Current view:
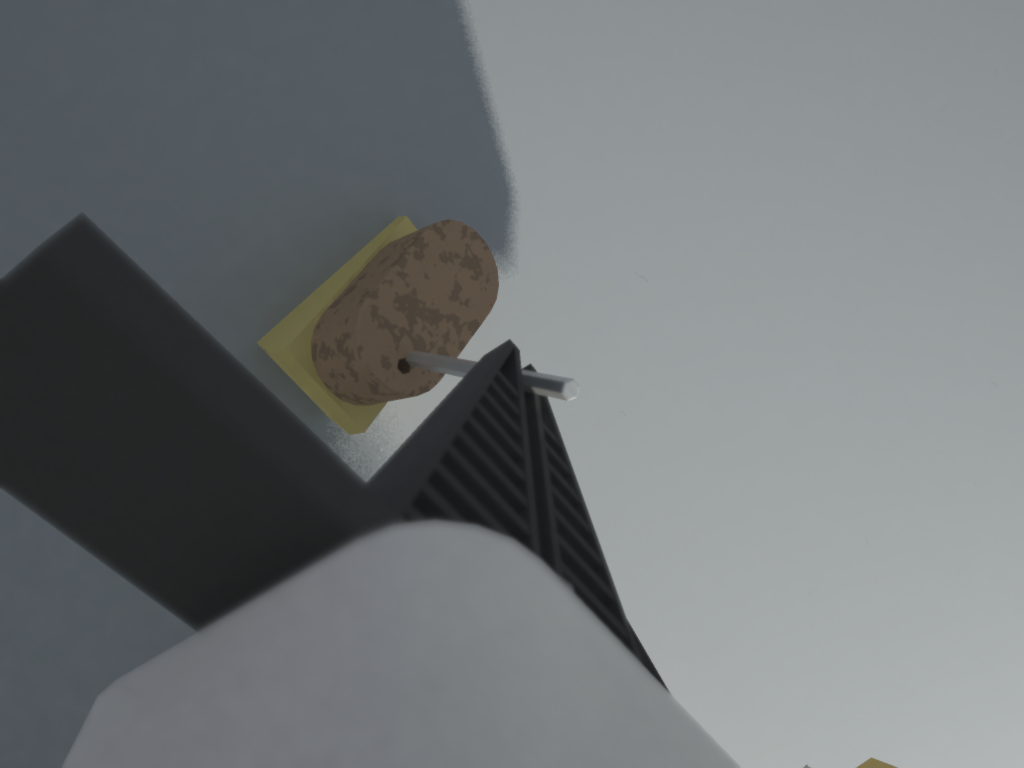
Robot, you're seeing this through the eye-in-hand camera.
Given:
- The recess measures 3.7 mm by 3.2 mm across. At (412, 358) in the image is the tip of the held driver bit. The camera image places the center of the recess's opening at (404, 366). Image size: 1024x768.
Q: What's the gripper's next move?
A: Tilt the held driver bit's back end 10 degrees toward the top of the picture and 16 degrees away from the viewer, pivoting on its tip. Move the held driver bit 1.1 mm toward the bottom of the picture and 2.2 mm toward the viewer. Then push it straight in.
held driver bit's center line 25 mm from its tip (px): (467, 369)
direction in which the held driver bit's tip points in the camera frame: [-0.51, -0.11, 0.86]

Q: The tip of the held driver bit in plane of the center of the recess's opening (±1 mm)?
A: yes
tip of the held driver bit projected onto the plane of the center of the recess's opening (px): (411, 358)
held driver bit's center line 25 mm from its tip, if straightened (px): (492, 338)
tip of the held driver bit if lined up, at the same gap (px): (405, 365)
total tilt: 19 degrees
